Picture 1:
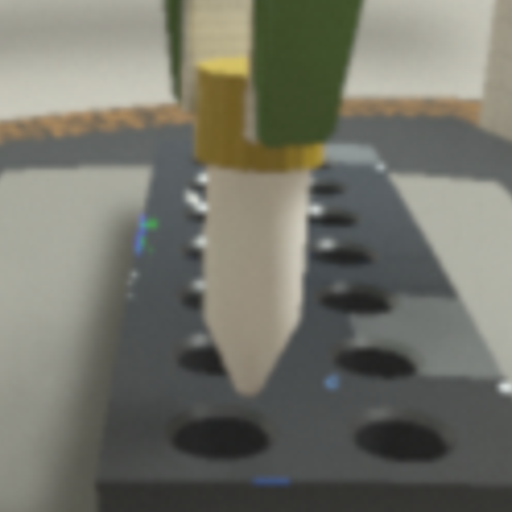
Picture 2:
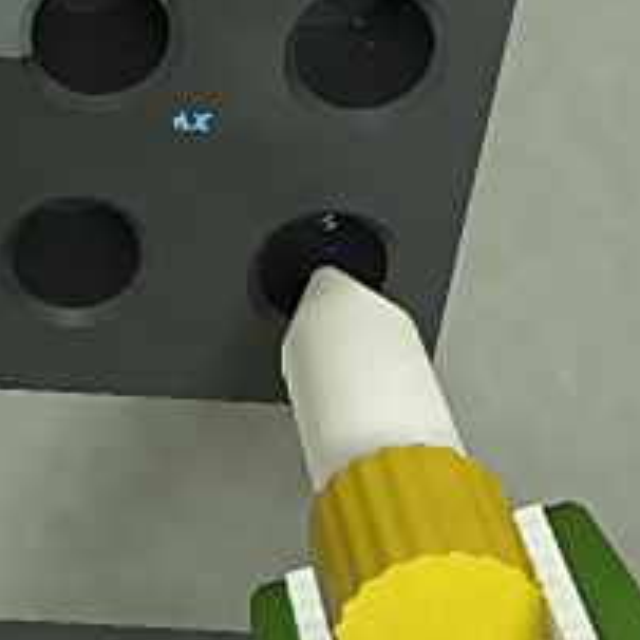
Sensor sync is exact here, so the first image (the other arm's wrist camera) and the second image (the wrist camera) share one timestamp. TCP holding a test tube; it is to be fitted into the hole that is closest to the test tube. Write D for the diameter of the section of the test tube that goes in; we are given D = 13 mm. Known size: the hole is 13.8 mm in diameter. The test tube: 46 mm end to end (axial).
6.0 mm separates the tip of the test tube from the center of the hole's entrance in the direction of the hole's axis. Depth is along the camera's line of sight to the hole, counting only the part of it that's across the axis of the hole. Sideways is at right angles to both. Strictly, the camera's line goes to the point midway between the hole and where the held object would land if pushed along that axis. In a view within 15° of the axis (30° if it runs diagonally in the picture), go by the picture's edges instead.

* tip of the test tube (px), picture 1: (248, 389)
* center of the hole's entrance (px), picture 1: (221, 431)
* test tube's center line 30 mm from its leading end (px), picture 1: (257, 186)
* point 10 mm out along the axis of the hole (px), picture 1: (223, 368)
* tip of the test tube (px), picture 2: (326, 280)
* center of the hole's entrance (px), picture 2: (325, 276)
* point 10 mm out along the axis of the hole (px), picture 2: (344, 334)
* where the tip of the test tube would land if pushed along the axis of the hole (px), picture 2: (315, 246)
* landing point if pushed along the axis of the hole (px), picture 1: (246, 425)
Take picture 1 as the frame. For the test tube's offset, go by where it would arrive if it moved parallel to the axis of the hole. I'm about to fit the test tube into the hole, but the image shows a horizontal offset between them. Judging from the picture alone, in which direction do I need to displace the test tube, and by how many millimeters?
Left, 3.6 mm.
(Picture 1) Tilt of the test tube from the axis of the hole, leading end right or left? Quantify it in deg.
0°
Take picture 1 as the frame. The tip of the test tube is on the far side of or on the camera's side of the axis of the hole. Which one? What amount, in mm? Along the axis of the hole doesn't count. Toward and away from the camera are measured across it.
far side, 1.7 mm
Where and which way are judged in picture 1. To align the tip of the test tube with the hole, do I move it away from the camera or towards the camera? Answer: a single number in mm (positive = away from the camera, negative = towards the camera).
-1.7
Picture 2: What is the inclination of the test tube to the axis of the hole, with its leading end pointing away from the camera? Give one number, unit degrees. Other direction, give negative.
0
